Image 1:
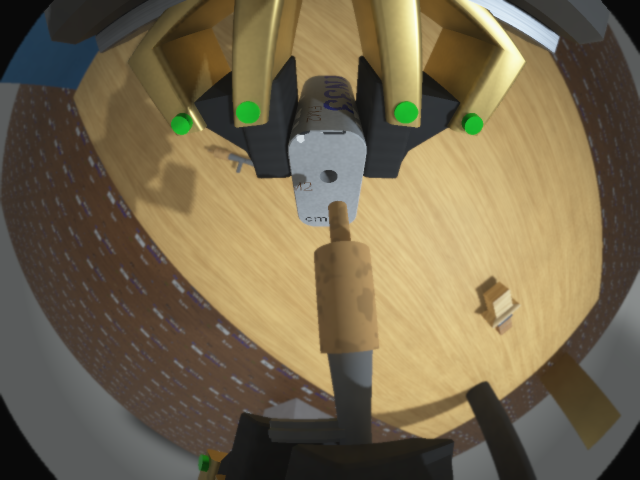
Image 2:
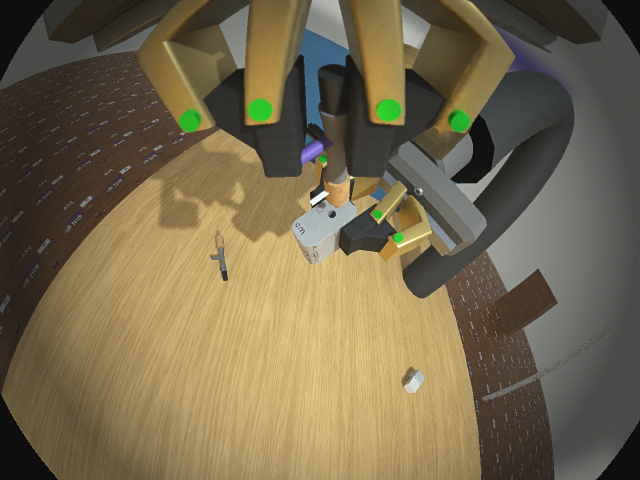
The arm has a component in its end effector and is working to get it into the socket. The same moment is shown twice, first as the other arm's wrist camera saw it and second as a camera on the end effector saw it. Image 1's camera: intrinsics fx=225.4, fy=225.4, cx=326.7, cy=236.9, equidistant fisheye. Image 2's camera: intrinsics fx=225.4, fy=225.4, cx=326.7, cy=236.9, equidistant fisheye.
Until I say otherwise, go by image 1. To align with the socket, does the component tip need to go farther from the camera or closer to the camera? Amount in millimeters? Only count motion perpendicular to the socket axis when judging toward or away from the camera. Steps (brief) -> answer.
Image 1: tip at (337, 205), socket at (328, 176)
Image 2: tip at (337, 204), socket at (331, 214)
Let g be the gap along the axis, d the offset away from image 1's camera, and s the offset to the right in image 1
s ≈ 1.7 mm
In image 1 it looks 5.6 mm out along the axis: 0.68 g + 0.74 d - 0.02 s = 5.6
In image 2 it looks 4.3 mm out along the axis: 0.43 g - 0.58 d - 0.69 s = 4.3
Solving: g = 10.3 mm, d = -1.8 mm
Final answer: 1.8 mm farther

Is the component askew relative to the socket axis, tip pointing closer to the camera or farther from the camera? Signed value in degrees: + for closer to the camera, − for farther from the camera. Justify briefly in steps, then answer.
If it were straight, the component would be seen about 50° from end-on
It's seen about 56° from end-on
Its rear end leans 56 - 50 = 6° farther from the camera, so its tip points closer to the camera
Final answer: 6

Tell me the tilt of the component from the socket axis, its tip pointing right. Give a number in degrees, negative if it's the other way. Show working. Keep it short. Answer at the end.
Tip at (337, 205)
30 mm back along its center line: (351, 377)
If it were straight, that would be at (341, 379)
The difference has a component of 11.4 px right
At about 6.98 px/mm, that's 11.4 / 6.98 = 1.6 mm
Its rear end leans asin(1.6 / 30) = 3° that way, so its tip points left
Final answer: -3
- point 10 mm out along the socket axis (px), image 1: (328, 211)
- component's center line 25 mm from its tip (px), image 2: (336, 176)
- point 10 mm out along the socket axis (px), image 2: (332, 204)
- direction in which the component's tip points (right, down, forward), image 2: [0.05, 0.24, 0.97]
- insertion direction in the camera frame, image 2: [0.02, 0.34, 0.94]
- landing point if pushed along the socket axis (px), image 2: (337, 214)
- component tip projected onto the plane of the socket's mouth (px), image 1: (336, 170)

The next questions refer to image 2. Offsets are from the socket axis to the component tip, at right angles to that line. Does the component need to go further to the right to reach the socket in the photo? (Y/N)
N

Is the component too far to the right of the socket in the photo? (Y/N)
Y
